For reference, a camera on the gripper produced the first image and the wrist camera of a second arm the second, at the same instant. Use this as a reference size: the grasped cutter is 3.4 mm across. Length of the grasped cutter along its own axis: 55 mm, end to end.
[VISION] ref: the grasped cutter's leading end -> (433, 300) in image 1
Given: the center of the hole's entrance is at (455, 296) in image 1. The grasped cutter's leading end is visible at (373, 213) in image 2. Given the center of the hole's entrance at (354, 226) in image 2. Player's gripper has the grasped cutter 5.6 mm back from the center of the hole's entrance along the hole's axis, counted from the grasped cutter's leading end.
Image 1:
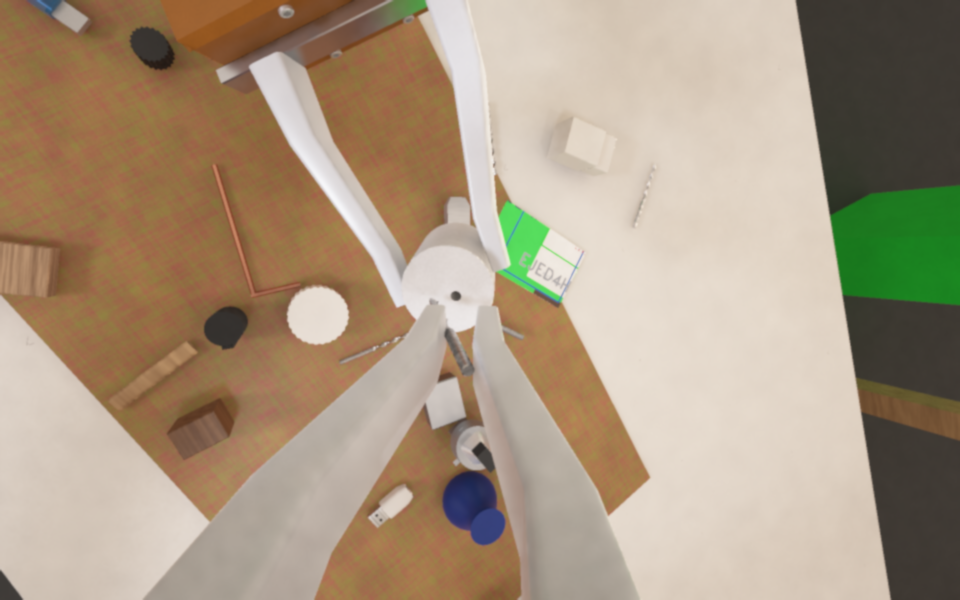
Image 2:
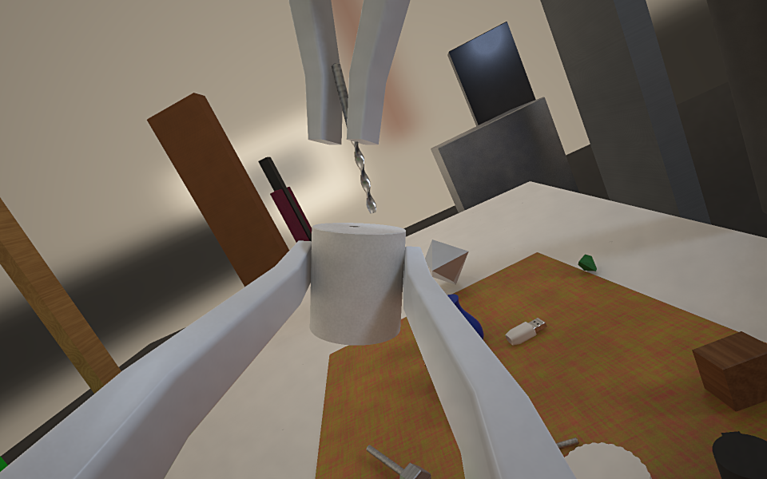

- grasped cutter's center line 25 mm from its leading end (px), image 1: (446, 326)
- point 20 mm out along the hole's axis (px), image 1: (450, 318)
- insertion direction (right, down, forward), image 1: [0.05, -0.37, 0.93]
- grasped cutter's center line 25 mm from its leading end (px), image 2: (356, 146)
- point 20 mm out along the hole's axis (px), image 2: (356, 172)
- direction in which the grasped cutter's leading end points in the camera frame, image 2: [0.24, 0.97, 0.06]
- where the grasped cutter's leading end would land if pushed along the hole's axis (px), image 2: (372, 228)
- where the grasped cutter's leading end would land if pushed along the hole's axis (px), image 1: (435, 295)

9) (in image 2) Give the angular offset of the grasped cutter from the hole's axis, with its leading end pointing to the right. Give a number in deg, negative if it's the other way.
16.7

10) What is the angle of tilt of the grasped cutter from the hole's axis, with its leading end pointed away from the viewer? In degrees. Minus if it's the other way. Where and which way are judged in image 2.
-5.5

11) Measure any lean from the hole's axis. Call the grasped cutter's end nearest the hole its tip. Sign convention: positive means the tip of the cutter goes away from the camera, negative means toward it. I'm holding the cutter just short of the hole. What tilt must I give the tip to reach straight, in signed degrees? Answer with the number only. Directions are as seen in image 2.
5.5

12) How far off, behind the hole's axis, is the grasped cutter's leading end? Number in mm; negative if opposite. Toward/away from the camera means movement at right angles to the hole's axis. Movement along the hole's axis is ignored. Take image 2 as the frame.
-3

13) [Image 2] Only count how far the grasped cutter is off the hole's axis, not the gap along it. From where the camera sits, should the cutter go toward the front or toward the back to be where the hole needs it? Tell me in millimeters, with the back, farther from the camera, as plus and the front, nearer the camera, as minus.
+3 mm
